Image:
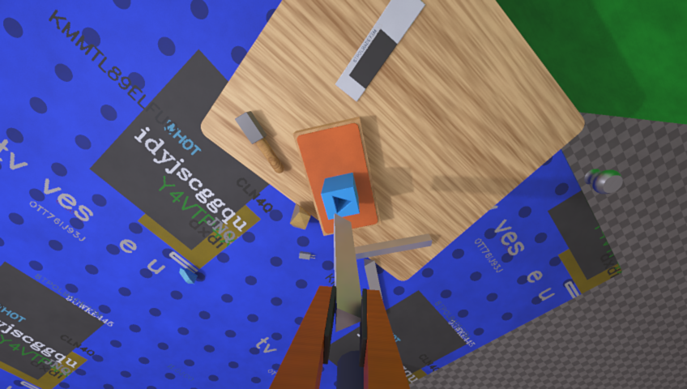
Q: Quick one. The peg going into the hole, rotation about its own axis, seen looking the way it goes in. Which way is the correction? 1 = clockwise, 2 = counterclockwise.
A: 2

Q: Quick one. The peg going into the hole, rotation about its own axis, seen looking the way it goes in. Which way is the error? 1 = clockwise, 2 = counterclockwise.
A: 1

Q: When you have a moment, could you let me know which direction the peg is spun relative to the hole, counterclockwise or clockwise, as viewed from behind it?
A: Clockwise

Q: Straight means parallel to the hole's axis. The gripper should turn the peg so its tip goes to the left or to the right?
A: So the tip goes to the right.

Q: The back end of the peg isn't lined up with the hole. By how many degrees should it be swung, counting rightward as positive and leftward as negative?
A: -4°
